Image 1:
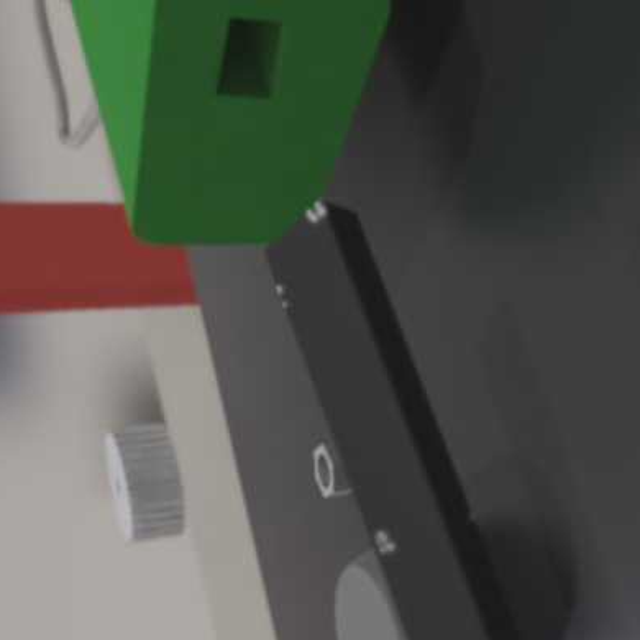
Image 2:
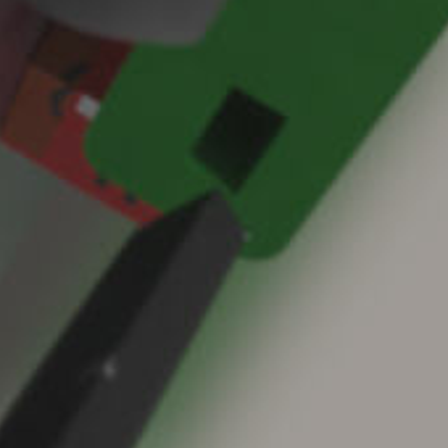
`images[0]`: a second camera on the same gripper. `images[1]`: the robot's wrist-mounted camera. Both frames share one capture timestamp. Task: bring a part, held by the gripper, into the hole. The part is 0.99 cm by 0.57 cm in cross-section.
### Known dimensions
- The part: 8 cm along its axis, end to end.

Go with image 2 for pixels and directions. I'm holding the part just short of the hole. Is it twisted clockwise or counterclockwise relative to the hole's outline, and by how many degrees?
Clockwise, 28 degrees.

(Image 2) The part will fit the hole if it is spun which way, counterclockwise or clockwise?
counterclockwise

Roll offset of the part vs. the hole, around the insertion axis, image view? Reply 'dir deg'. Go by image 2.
cw 28

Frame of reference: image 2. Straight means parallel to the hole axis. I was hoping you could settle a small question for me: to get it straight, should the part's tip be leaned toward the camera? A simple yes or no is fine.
Yes

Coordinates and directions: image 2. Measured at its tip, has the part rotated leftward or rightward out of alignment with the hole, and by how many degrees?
Rightward, 4°

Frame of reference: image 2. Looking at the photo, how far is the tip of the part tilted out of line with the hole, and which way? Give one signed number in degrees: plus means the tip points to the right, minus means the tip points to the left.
4°

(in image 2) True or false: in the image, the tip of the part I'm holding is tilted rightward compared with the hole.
True
